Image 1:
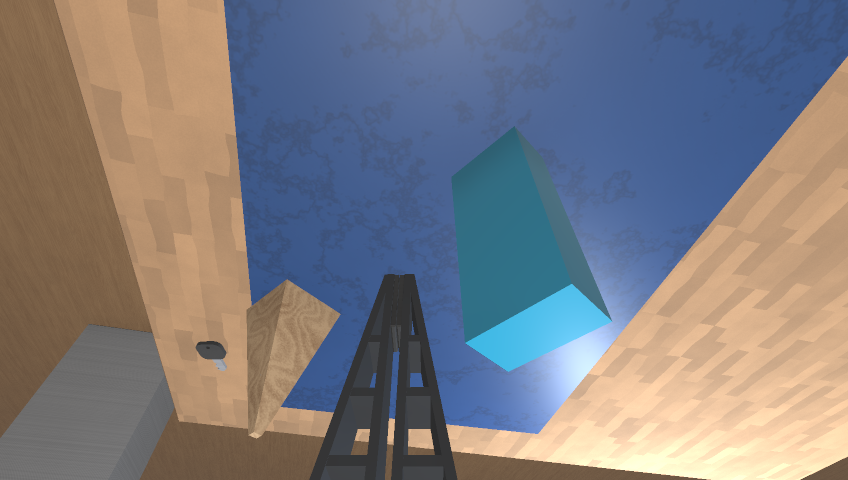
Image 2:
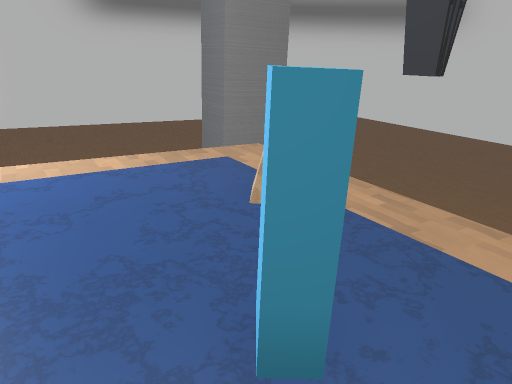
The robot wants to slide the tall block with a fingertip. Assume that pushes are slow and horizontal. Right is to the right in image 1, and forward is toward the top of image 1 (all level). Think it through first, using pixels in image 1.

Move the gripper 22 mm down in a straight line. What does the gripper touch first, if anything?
Path of the gripper's tip: (400, 287) to (403, 247)
Height above the table: 121 mm to 99 mm
Nothing is in the way.
Answer: Nothing
